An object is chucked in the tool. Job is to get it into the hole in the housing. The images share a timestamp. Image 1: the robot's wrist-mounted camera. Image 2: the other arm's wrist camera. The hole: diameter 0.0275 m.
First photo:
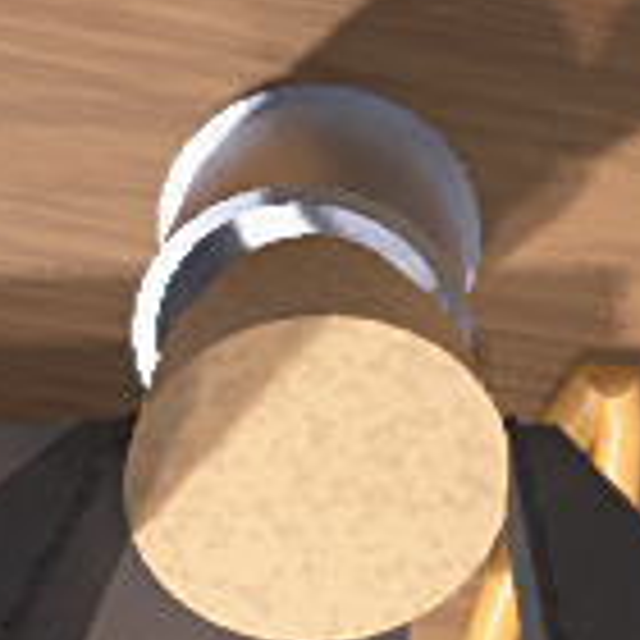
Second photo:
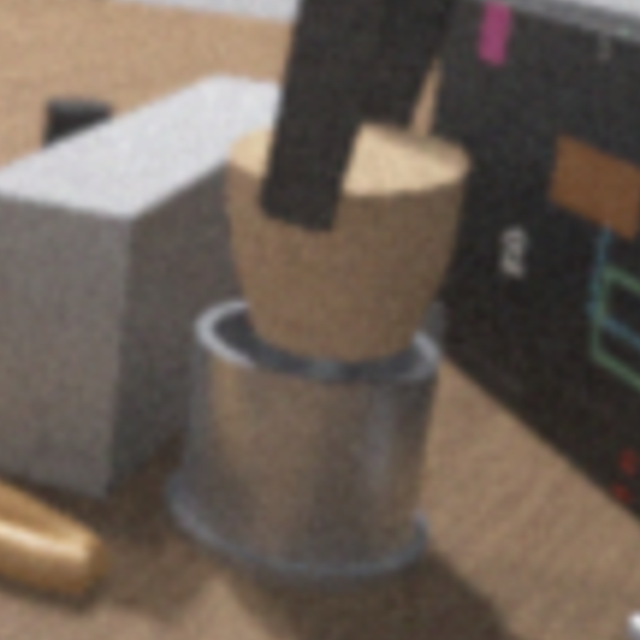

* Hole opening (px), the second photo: (316, 339)
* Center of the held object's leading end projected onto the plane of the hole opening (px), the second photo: (329, 344)
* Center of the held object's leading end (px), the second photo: (331, 325)
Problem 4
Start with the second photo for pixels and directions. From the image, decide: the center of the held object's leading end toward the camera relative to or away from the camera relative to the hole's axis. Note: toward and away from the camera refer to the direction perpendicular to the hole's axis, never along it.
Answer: Toward
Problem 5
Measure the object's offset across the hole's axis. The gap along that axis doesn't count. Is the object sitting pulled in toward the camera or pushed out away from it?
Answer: Pulled in toward the camera, 1.2 mm.
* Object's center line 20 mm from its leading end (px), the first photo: (318, 462)
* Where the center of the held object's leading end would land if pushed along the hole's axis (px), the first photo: (312, 324)
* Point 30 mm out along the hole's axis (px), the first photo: (273, 535)
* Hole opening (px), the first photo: (303, 342)
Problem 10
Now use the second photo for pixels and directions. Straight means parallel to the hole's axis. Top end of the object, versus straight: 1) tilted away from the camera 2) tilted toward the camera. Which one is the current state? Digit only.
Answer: 2
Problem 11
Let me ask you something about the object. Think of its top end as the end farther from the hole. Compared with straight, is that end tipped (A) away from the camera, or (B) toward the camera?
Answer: B
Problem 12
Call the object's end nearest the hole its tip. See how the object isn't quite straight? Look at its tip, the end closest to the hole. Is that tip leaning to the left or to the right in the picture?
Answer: Right
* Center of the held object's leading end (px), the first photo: (310, 337)
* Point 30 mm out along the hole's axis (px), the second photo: (344, 117)
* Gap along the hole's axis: 2.7 mm
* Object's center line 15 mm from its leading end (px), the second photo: (340, 217)
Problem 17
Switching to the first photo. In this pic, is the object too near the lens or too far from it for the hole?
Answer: Too near
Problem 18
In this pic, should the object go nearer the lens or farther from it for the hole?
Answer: Farther
